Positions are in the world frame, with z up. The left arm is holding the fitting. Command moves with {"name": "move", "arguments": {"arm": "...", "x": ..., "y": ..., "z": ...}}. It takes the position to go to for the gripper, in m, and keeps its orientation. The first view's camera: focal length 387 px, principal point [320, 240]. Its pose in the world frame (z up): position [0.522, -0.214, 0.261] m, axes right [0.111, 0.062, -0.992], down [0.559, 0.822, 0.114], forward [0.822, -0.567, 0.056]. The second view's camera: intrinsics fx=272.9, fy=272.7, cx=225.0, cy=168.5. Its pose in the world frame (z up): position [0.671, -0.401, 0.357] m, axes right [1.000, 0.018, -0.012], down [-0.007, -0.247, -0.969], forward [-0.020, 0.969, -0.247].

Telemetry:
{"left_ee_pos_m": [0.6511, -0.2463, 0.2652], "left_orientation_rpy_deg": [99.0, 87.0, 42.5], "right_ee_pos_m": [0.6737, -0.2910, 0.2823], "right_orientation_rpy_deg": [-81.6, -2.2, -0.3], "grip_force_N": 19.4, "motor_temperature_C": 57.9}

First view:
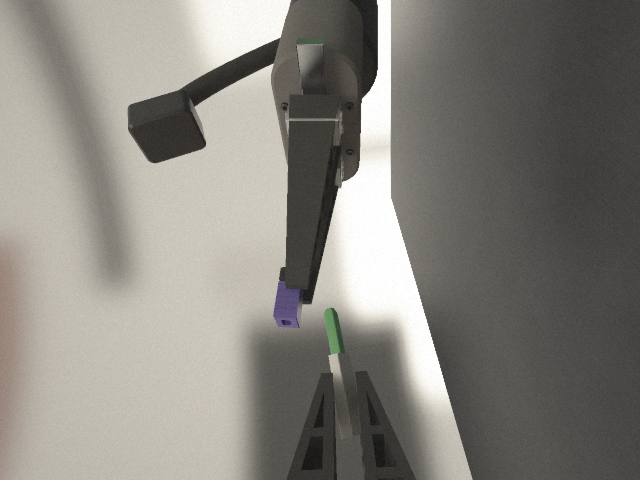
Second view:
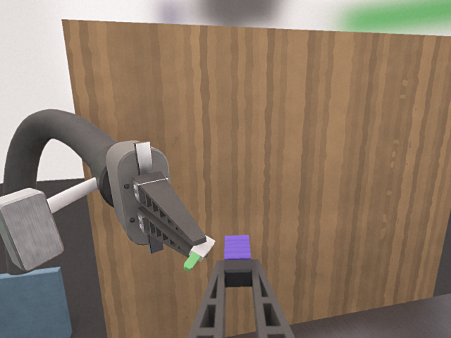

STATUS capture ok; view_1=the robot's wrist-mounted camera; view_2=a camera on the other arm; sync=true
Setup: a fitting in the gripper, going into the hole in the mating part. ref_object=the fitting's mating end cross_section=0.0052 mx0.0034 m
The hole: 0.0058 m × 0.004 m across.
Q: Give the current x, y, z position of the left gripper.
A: [0.6511, -0.2463, 0.2652]
